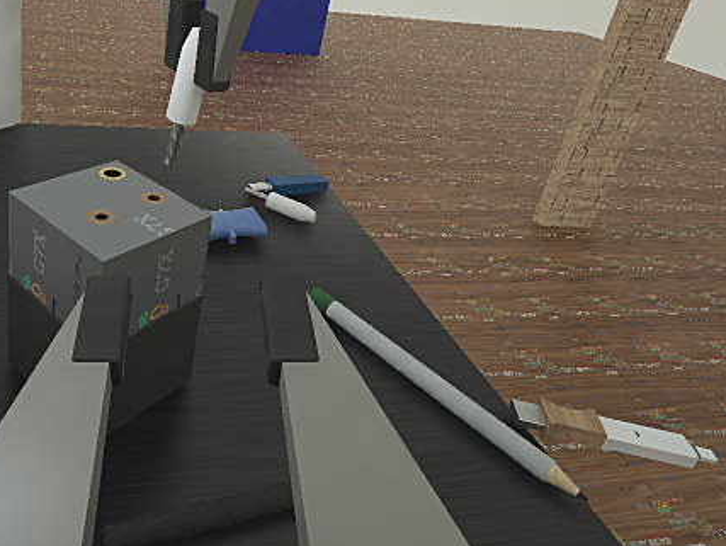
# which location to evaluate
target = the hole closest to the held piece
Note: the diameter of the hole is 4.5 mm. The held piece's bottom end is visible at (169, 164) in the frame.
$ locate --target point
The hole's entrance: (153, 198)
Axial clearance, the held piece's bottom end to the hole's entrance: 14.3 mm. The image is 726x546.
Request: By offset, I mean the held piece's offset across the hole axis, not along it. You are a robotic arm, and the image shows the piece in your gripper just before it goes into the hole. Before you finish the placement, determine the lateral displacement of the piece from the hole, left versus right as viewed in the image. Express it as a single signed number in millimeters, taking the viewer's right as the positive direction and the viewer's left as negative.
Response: +4.3 mm
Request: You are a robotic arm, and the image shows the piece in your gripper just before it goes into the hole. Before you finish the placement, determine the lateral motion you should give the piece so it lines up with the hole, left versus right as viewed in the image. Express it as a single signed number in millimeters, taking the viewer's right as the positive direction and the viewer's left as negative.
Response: -4.3 mm
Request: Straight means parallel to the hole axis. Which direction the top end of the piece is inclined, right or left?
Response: It is inclined to the right.
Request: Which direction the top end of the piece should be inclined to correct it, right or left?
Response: It should be inclined to the left.
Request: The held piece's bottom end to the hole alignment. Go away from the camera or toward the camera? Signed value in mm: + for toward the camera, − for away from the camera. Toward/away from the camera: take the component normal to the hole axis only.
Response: -1.0
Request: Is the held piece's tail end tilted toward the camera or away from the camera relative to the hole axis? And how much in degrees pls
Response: Toward, 1°
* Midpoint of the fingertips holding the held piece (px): (194, 77)
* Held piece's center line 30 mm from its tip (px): (189, 85)
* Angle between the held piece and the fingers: 7°
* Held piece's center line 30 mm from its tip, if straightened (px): (178, 83)
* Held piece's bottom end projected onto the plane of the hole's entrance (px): (165, 200)
